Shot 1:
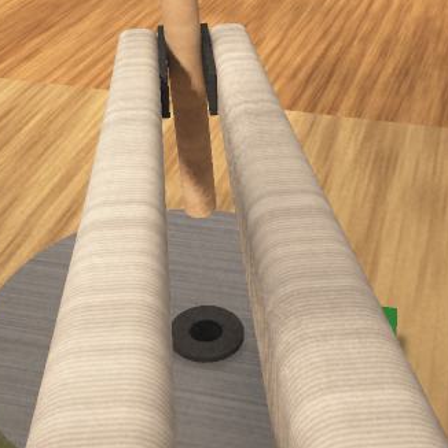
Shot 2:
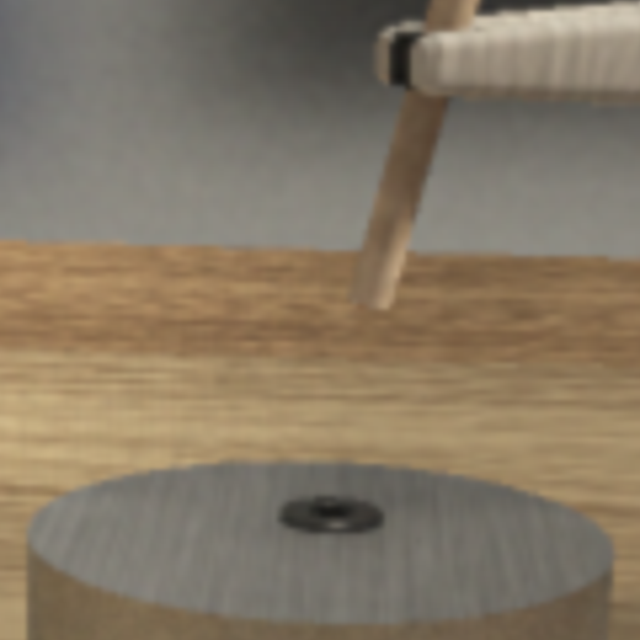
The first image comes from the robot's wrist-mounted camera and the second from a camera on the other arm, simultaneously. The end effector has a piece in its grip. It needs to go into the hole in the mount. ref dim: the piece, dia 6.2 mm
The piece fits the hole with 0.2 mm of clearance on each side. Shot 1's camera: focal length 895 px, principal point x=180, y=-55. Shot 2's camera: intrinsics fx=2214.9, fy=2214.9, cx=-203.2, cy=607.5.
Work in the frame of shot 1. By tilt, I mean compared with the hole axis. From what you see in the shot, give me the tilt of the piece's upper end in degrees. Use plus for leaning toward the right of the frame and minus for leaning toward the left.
-2°
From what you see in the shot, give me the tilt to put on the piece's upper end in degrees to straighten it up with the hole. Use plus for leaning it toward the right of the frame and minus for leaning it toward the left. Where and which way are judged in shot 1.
2°
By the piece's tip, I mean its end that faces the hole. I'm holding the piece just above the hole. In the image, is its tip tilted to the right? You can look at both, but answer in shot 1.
Yes
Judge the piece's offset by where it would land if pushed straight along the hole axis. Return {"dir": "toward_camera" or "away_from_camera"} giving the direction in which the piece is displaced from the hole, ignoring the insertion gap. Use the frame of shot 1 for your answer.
{"dir": "toward_camera"}
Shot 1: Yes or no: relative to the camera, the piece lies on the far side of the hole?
No
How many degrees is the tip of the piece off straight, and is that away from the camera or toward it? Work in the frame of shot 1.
12°, away from the camera
